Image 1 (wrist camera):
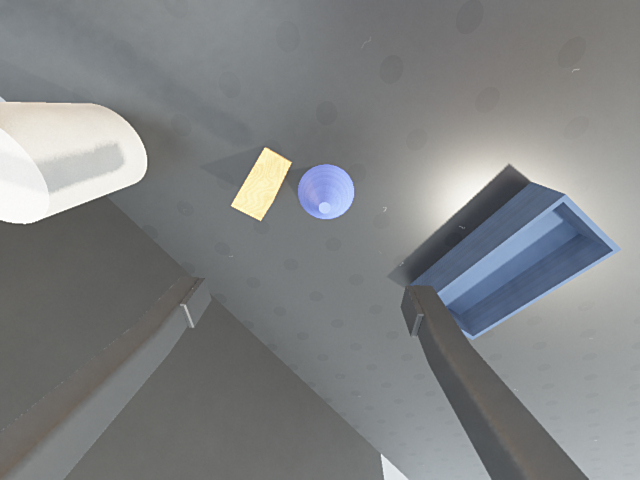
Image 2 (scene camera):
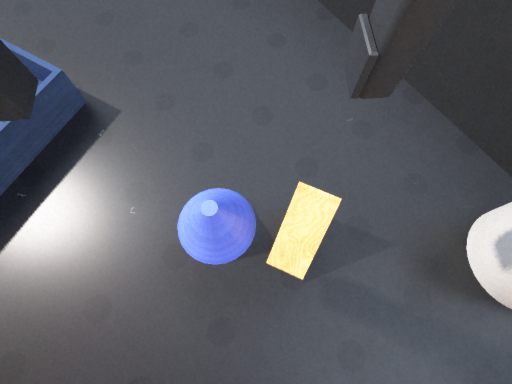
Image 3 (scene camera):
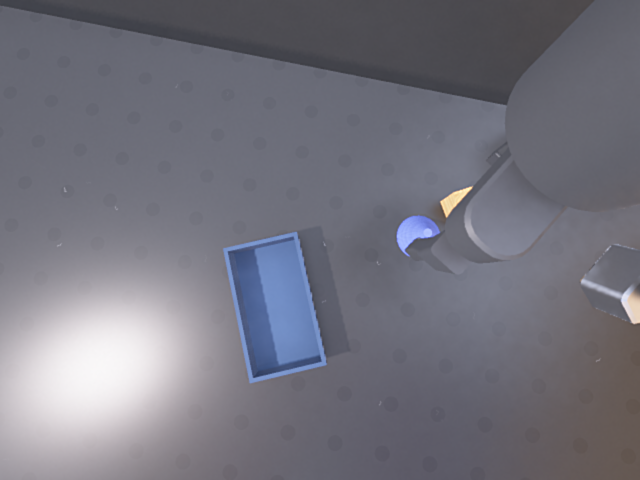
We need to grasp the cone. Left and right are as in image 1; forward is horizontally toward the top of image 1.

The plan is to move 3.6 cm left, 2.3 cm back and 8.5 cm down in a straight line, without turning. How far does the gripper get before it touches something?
All the way
